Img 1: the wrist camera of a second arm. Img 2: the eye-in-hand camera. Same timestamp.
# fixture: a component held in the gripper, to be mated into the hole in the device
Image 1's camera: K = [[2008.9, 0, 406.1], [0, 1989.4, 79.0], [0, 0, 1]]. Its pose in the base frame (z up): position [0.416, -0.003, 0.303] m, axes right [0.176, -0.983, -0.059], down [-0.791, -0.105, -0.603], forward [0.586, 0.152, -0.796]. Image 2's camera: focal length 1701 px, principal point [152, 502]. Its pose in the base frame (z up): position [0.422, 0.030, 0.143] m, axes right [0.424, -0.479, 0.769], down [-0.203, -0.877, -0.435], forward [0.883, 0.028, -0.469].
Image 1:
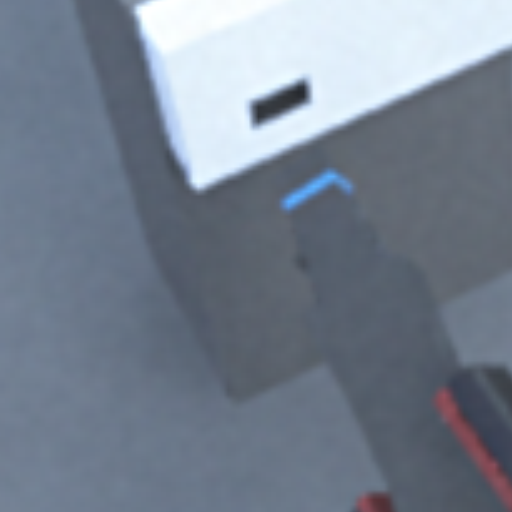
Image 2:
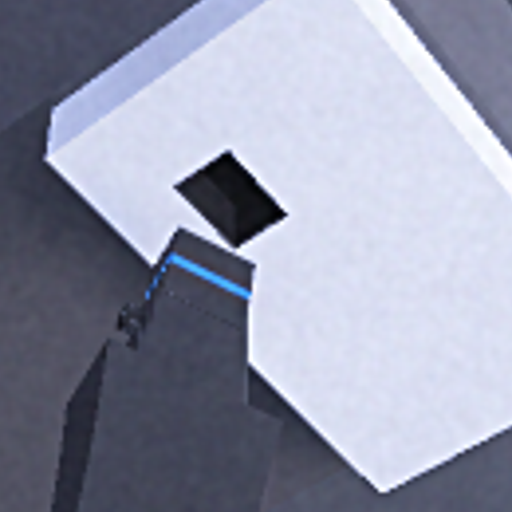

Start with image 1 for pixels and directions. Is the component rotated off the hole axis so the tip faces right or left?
Right

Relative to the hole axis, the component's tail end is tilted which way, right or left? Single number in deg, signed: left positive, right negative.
6

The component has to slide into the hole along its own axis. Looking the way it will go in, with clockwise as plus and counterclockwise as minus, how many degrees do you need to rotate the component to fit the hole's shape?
+24°

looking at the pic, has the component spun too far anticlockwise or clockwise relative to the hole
anticlockwise

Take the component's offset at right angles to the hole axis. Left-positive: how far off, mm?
2 mm

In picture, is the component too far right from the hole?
No

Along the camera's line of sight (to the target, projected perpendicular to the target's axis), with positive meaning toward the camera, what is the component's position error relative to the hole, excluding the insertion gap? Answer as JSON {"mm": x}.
{"mm": -1}

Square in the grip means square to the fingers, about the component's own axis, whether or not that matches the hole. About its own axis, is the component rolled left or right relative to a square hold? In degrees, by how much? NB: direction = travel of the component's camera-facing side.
Right, 25°

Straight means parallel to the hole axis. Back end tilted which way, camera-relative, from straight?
Away from the camera.

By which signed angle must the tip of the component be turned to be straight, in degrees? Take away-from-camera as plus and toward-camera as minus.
+2°
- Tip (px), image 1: [302, 167]
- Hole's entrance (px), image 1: [280, 103]
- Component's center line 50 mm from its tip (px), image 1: [455, 491]
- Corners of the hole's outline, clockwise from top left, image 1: [248, 103], [306, 76], [311, 103], [253, 129]
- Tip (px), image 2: [204, 263]
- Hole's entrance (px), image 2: [231, 201]
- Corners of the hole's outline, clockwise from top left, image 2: [176, 186], [227, 152], [285, 215], [234, 247]
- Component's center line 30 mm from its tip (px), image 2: [157, 493]
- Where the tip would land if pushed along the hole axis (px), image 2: [206, 197]
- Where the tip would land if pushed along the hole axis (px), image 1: [270, 115]
